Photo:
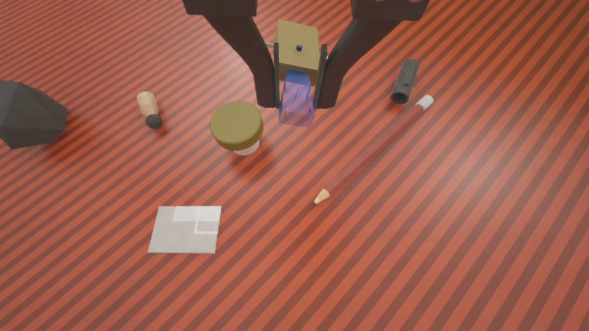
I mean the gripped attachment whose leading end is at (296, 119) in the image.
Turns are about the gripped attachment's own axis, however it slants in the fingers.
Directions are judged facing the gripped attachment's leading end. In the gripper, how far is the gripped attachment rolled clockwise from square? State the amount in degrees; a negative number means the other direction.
12
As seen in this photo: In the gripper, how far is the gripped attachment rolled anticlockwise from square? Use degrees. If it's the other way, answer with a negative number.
-12
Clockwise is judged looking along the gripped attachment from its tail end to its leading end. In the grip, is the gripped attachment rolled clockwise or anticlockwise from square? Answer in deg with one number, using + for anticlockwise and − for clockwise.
12
